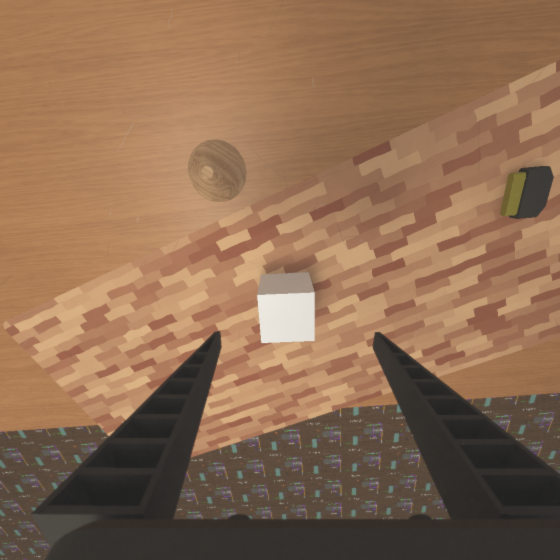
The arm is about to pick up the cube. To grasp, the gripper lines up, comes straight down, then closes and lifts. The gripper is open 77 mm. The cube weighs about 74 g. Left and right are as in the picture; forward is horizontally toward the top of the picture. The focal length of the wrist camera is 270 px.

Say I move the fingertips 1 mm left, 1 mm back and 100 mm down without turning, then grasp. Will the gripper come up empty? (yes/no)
yes
